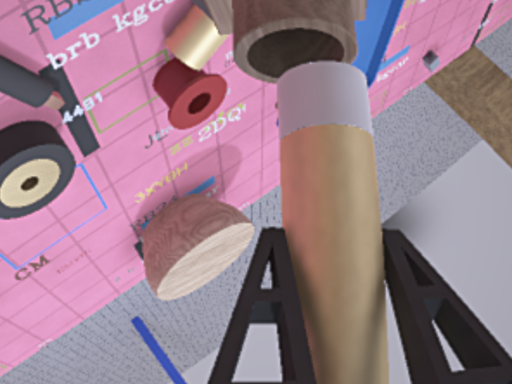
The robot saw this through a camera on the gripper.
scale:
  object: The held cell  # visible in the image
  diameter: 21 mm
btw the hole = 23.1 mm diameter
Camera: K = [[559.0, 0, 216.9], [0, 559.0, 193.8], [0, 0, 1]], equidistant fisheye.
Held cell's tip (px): [321, 83]
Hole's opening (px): [295, 55]
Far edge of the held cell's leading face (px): [322, 103]
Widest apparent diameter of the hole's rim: 98 px
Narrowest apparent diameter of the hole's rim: 51 px
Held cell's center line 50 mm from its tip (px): [335, 302]
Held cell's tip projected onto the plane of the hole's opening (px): [319, 58]
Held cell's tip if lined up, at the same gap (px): [297, 81]

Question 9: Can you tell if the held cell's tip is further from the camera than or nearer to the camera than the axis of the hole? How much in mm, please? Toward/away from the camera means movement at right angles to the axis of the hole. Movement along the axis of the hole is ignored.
Further, 2 mm

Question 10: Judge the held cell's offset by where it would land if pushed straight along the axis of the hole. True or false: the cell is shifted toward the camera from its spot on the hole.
False

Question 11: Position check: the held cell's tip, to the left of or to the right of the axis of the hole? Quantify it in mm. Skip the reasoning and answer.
Right, 5 mm

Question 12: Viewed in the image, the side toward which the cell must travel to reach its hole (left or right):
Left
